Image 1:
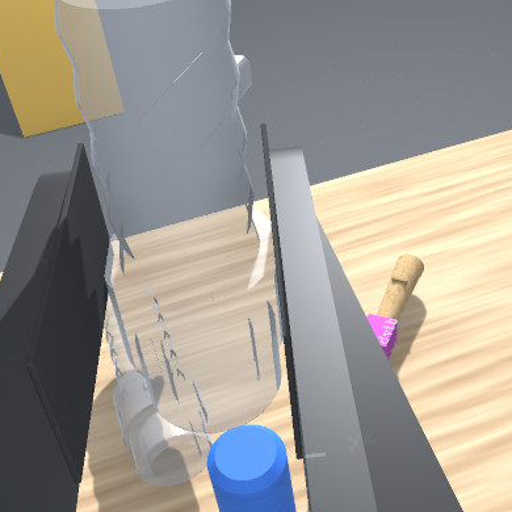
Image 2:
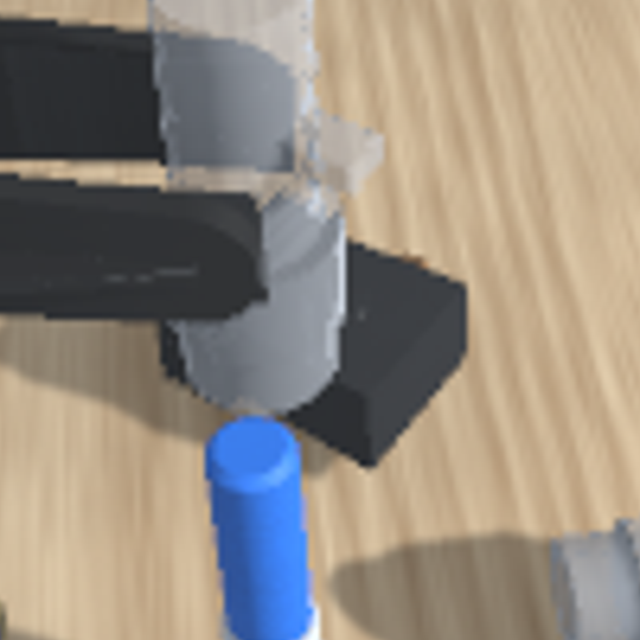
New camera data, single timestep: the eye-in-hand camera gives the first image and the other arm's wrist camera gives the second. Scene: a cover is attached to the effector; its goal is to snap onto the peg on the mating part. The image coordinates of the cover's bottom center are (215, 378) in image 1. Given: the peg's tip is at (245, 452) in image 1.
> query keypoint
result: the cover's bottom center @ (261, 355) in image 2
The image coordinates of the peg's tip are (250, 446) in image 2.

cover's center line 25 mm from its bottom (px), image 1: (194, 272)
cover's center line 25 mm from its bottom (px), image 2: (251, 242)
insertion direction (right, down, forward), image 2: [0.09, 0.73, 0.68]
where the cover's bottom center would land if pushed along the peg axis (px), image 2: (269, 435)
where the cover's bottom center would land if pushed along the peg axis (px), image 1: (230, 442)

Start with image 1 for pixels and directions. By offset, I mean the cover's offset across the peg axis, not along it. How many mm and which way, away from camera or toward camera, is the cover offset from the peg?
3.0 mm away from the camera.

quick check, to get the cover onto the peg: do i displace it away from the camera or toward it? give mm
toward the camera, 3.0 mm

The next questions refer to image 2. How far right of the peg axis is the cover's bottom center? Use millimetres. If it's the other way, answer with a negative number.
+3.2

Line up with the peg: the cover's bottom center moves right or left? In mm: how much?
3.2 mm left
